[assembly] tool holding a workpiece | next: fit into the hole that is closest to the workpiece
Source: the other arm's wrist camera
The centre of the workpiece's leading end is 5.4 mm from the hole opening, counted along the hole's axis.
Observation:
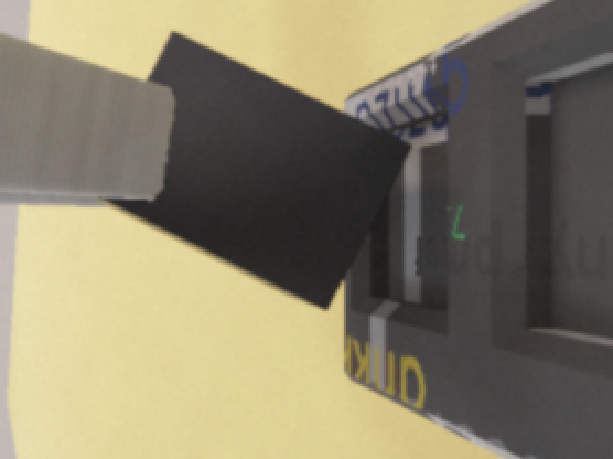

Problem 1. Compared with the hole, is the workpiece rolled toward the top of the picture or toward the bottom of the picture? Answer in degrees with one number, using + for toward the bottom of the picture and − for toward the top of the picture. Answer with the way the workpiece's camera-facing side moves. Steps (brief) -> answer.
Across its leading end, its midline runs from (305, 303) to (382, 155)
Matched to the hole, that would run from (306, 303) to (381, 155)
So it's rolled about 1° toward the bottom of the picture
Answer: 1
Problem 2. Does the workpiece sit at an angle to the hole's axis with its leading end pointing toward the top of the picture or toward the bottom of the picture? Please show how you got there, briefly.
Leading end at (343, 230)
20 mm back along its center line: (199, 158)
If it were straight, that would be at (183, 230)
The difference has a component of 71.6 px toward the top of the picture
At about 7.98 px/mm, that's 71.6 / 7.98 = 9.0 mm
Its tail end leans asin(9.0 / 20) = 27° that way, so its leading end points toward the bottom of the picture
Answer: down
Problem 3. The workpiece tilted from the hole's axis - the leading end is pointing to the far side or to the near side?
near side
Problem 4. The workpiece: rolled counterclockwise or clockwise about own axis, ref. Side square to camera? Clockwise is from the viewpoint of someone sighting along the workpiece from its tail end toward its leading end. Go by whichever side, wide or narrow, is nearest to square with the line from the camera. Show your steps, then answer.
Across its leading end, its midline runs from (305, 303) to (382, 155)
Square to the camera, that would run from (303, 302) to (385, 155)
So it's rolled about 8° counterclockwise
Answer: counterclockwise
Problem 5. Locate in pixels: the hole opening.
(392, 212)
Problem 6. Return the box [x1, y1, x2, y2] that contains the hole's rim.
[356, 104, 438, 314]
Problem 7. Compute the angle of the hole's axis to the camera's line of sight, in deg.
66
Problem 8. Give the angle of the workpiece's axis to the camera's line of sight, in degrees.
76
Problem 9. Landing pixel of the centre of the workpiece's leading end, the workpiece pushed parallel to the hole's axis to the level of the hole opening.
(387, 230)
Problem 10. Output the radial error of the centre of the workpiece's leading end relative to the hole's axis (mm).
2.6
